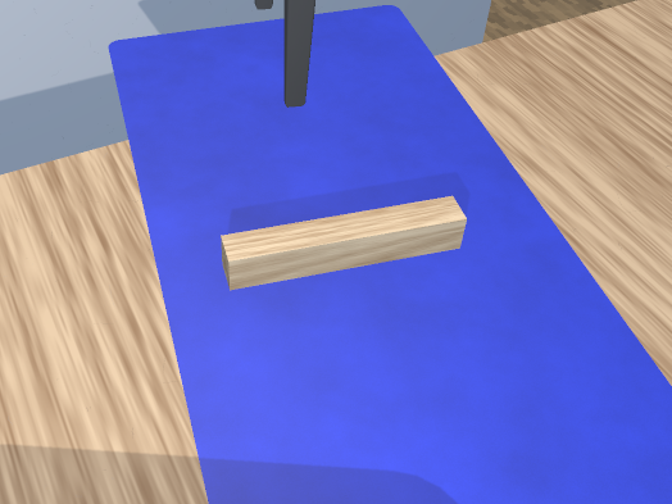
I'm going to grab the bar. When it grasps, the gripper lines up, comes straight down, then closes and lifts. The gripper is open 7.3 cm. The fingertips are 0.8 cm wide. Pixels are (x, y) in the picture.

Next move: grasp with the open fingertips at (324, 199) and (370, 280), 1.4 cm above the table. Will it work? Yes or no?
Yes
